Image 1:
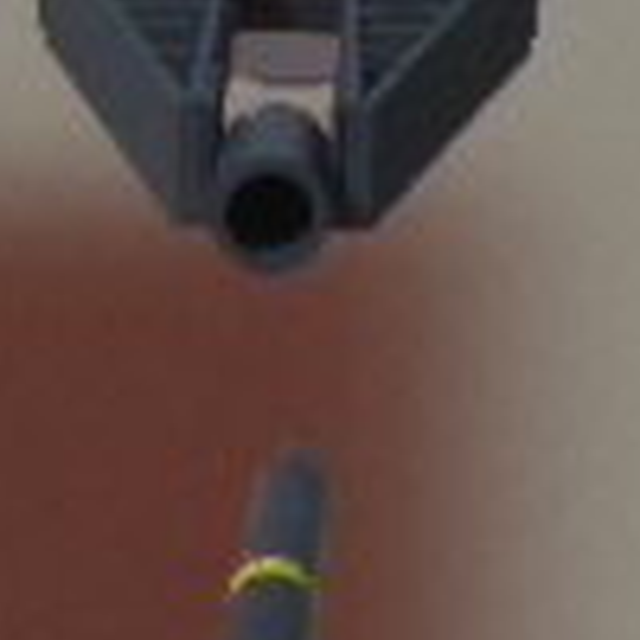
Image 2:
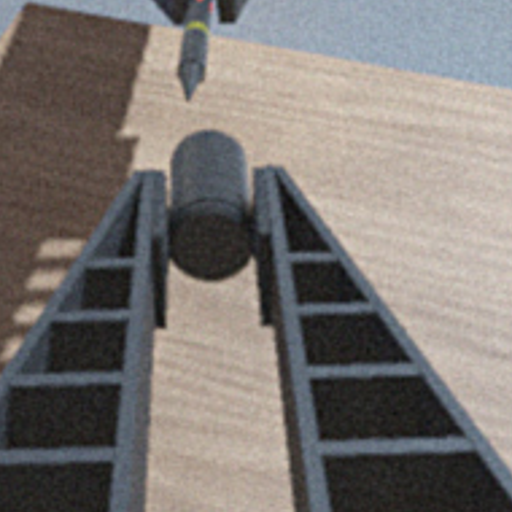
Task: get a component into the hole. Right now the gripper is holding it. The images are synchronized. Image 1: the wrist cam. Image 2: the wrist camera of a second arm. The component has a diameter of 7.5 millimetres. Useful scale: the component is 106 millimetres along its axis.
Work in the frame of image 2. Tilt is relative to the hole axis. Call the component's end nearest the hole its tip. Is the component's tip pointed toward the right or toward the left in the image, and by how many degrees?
Toward the left, 3°

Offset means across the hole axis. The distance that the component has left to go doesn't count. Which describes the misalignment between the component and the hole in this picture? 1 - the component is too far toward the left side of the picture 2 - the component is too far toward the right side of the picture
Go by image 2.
1

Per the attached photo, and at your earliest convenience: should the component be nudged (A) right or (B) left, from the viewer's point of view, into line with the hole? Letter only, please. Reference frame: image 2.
A

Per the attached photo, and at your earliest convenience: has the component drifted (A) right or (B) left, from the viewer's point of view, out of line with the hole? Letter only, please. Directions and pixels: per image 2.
B

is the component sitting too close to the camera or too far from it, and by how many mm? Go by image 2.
too far from the camera, 8.6 mm

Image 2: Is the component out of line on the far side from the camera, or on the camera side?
On the far side from the camera, 8.6 mm.

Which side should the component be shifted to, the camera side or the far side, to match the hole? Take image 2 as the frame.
The camera side, 8.6 mm.
